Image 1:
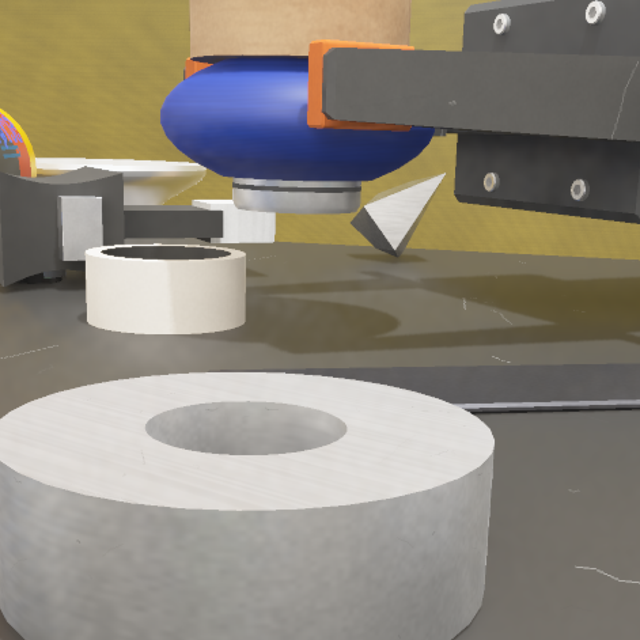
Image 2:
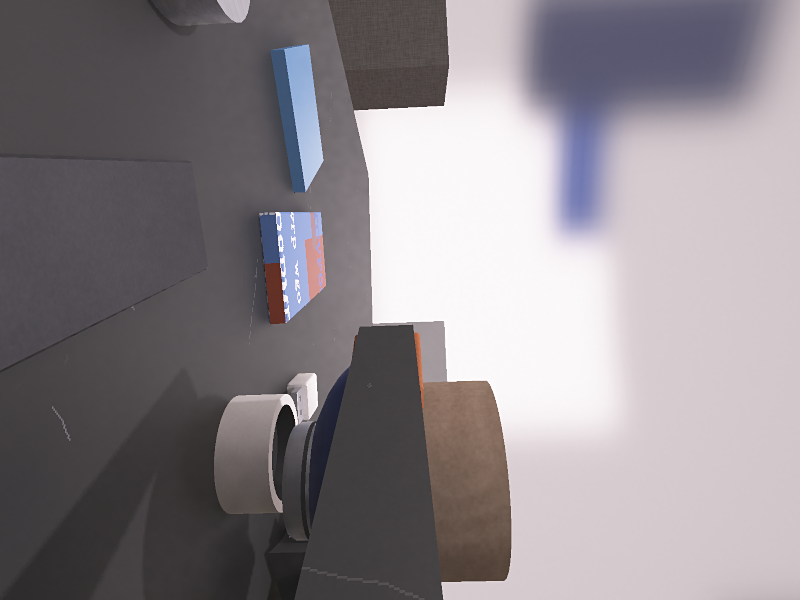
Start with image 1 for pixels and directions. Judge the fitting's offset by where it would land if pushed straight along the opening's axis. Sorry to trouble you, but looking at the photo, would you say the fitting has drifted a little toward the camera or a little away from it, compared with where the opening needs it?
toward
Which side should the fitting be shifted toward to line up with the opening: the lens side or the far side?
the far side
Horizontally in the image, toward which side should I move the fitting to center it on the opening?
The left.
